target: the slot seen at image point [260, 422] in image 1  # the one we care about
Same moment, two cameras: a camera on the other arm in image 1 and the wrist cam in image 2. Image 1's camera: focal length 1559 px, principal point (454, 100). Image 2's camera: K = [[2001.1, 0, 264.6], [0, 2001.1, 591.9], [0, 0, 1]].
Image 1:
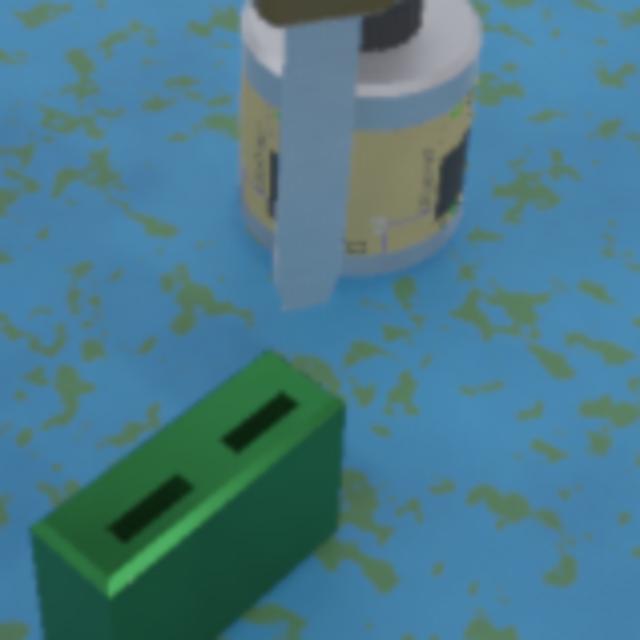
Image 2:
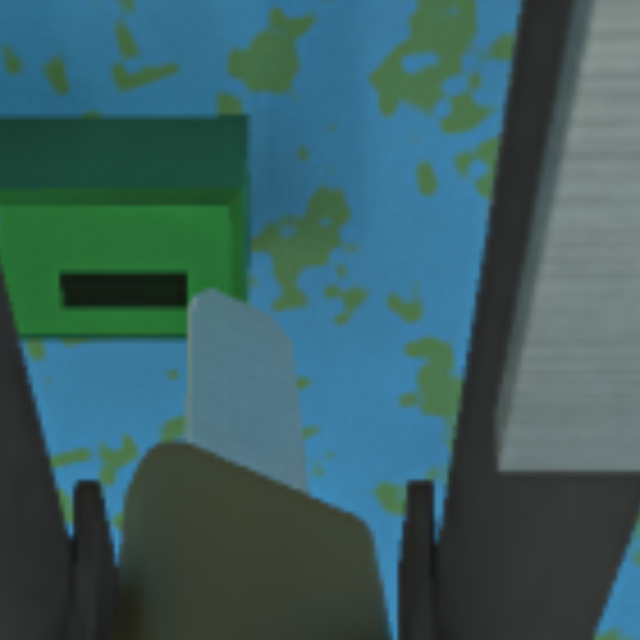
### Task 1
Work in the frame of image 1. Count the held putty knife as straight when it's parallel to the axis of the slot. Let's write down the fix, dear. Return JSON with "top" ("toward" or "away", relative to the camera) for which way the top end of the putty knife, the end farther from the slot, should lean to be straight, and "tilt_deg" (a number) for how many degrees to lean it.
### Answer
{"top": "toward", "tilt_deg": 2}
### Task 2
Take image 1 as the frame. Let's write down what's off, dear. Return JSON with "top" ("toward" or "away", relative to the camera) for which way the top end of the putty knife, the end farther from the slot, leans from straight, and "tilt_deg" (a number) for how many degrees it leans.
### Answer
{"top": "away", "tilt_deg": 2}
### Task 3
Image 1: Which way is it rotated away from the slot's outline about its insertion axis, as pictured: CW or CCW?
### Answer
CW
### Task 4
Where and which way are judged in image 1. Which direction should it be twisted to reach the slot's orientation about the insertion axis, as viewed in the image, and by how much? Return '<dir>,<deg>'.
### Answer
counterclockwise,26
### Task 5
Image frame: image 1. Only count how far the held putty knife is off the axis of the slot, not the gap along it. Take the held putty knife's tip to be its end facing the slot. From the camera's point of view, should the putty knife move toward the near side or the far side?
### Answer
Toward the near side.
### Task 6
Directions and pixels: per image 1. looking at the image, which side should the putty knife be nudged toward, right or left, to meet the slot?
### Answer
left
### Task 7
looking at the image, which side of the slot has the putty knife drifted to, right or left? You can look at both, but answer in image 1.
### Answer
right
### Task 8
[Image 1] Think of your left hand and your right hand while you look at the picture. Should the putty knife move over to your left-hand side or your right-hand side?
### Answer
It should move over to the left-hand side.
